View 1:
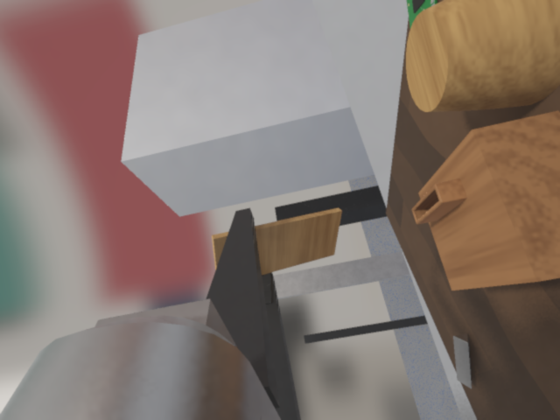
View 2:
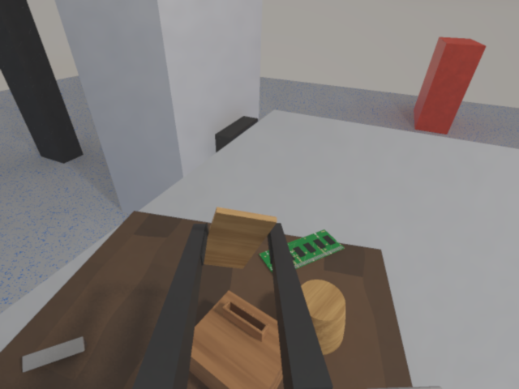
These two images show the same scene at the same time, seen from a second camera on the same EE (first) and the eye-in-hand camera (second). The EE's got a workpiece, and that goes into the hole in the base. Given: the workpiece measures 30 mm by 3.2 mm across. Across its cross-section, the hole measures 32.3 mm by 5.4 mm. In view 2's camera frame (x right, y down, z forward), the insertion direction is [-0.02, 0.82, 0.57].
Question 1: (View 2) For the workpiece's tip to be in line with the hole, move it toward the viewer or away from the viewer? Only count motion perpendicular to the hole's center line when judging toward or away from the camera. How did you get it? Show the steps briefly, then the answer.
View 2: tip at [221, 264], hole at [245, 315]
View 1: tip at [336, 232], hole at [424, 206]
Let g be the gap along the axis, d the offset away from view 2's camera, and s the offset to the right in view 2
s ≈ -15.4 mm
In view 2 it looks 32.2 mm out along the axis: 0.53 g + 0.85 d + 0.06 s = 32.2
In view 1 it looks 45.4 mm out along the axis: 0.94 g + 0.28 d - 0.21 s = 45.4
Solving: g = 40.8 mm, d = 13.5 mm
Final answer: toward
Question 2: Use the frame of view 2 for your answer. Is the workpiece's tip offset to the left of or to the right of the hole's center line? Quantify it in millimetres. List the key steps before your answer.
Tip at [221, 264], hole at [245, 315]
Gap along the axis ≈ 41.0 mm
Pushed straight in, it lands at [223, 300]
Its miss has a component of 20.8 px to the left
Scale that way ≈ 1.35 px/mm
Offset = 20.8 / 1.35 = 15.4 mm
Final answer: 15.4 mm left
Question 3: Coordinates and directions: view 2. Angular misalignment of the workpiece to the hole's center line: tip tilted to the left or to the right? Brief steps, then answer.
Tip at [221, 264]
50 mm back along its center line: [238, 231]
If it were straight, that would be at [217, 204]
The difference has a component of 20.9 px to the right
At about 1.83 px/mm, that's 20.9 / 1.83 = 11.4 mm
Its back end leans asin(11.4 / 50) = 13° that way, so its tip points to the left
Final answer: left
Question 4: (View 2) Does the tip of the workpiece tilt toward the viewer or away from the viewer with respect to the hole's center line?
away
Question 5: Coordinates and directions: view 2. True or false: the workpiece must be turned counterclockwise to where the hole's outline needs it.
False
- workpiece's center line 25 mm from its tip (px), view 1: [296, 242]
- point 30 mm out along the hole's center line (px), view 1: [361, 219]
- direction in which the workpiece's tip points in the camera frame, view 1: [0.92, -0.19, 0.34]
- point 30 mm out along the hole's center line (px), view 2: [245, 289]
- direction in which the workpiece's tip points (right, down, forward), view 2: [-0.28, 0.54, 0.79]
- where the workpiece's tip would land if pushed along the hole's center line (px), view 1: [412, 217]
